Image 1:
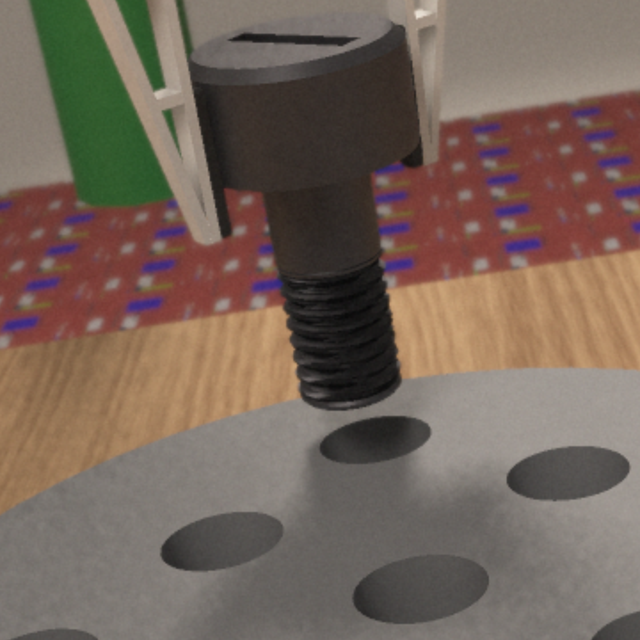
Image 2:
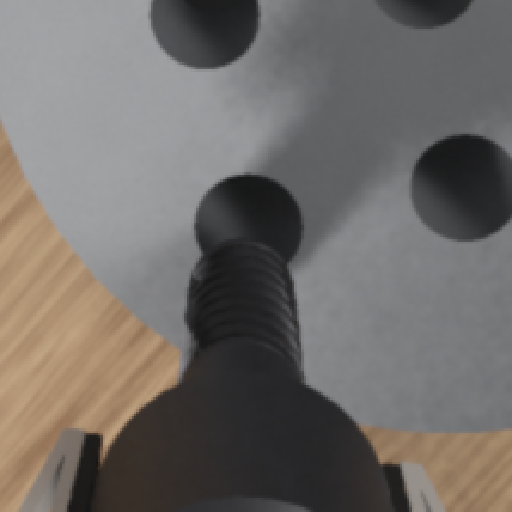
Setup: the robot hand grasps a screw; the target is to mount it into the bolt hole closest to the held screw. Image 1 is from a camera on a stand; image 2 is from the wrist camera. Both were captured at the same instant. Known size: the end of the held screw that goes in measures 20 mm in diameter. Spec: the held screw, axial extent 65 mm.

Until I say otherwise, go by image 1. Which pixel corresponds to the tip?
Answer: (351, 388)
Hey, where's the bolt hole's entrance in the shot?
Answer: (375, 439)
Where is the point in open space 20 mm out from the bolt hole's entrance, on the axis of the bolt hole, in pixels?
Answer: (357, 338)
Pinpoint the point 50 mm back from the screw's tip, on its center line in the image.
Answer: (306, 125)
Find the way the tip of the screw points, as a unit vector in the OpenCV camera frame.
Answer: [0.14, 0.85, 0.51]
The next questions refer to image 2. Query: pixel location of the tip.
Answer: (241, 288)
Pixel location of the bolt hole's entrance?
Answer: (248, 227)
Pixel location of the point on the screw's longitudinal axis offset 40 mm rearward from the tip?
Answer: (241, 484)
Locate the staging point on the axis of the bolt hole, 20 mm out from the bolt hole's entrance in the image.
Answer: (246, 300)
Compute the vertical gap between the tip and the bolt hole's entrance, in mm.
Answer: 8.4 mm
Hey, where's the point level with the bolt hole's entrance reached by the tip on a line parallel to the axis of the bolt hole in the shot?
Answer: (242, 258)
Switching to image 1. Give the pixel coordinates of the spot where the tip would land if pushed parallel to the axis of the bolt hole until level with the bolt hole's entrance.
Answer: (358, 429)
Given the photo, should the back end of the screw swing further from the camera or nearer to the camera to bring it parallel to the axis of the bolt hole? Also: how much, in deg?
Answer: Further, 3 deg
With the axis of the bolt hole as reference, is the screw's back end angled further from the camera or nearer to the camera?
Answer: Nearer
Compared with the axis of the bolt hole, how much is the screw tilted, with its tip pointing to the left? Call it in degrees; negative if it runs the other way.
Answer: 0
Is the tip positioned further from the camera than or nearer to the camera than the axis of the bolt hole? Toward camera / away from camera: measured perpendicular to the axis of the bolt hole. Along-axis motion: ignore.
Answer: Further
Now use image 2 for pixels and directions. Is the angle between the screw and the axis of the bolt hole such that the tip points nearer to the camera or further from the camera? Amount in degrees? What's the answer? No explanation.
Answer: Further, 3 deg
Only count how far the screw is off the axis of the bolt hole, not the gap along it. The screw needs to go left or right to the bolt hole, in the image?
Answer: Right
